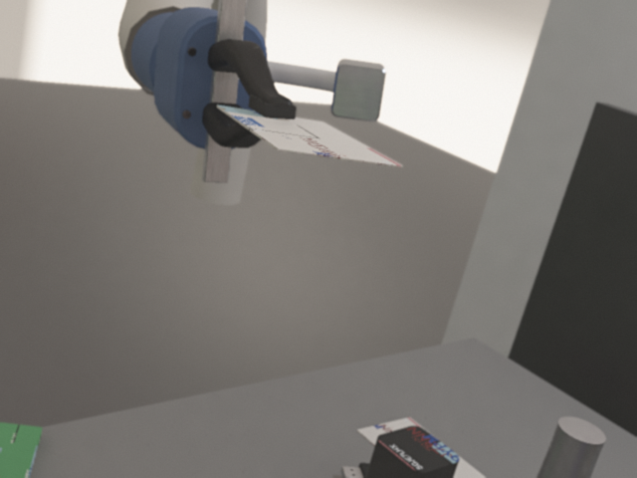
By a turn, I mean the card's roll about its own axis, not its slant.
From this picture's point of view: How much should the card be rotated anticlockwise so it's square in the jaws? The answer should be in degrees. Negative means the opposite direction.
+4.9
